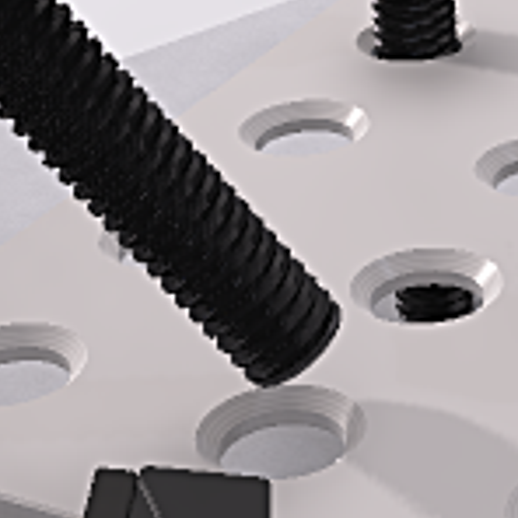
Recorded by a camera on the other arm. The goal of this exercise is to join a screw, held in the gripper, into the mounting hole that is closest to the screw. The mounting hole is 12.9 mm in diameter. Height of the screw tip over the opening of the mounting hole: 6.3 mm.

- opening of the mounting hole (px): (280, 430)
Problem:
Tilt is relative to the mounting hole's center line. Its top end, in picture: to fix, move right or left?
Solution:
right
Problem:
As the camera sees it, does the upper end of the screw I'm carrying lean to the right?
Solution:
No
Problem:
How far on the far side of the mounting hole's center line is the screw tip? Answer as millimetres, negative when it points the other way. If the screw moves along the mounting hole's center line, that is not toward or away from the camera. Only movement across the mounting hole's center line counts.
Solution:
5
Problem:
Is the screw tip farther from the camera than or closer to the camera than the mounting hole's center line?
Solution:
farther
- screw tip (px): (297, 346)
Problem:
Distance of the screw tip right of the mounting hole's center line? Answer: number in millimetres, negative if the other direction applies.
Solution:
3
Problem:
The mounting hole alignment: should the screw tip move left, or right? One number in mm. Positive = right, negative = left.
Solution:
-3
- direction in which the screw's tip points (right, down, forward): [0.61, 0.68, 0.41]
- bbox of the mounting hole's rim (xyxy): [215, 395, 345, 467]
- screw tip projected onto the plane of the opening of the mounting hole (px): (304, 400)
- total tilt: 33°
